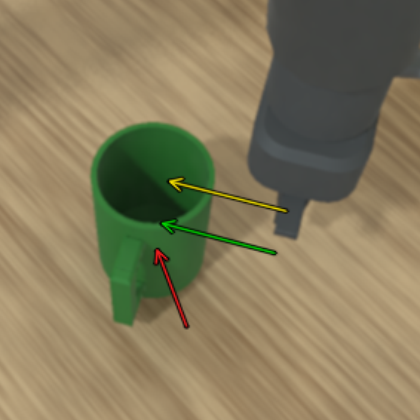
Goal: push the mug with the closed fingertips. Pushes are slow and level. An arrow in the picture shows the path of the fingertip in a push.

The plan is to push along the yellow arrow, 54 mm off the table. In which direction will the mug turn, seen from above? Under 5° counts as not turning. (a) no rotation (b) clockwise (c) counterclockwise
c
